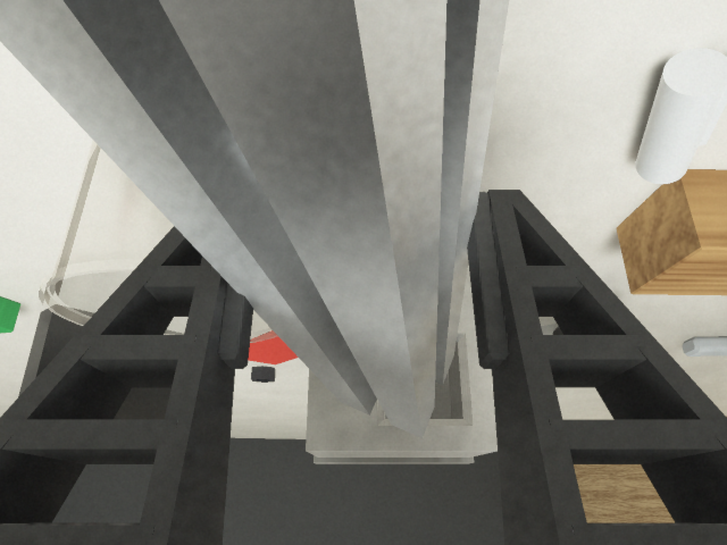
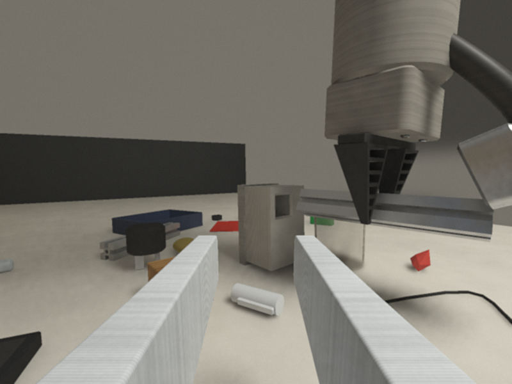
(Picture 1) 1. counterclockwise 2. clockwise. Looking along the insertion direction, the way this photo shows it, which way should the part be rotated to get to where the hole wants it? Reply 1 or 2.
1
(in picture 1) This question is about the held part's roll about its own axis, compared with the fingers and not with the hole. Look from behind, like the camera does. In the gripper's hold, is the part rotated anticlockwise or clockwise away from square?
It's rotated clockwise by 24.2 degrees.
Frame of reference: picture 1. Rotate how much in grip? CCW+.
+24.2°
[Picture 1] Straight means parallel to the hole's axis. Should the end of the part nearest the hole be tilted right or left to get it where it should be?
left
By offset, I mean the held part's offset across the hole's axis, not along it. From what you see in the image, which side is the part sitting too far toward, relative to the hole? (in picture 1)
The left
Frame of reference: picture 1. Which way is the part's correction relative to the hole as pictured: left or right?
Right
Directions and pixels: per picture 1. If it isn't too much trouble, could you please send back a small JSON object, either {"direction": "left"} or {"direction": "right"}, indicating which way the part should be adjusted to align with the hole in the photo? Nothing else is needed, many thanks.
{"direction": "right"}
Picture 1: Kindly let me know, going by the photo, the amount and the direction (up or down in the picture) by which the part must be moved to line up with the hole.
Up, 3.6 mm
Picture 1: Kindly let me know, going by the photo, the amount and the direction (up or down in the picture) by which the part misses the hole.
Down, 3.6 mm
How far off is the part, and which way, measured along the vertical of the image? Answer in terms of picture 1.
3.6 mm toward the bottom
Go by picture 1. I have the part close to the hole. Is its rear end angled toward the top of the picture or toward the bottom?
Top
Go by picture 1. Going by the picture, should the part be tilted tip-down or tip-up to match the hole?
tip-up
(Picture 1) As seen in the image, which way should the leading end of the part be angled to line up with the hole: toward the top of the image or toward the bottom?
top
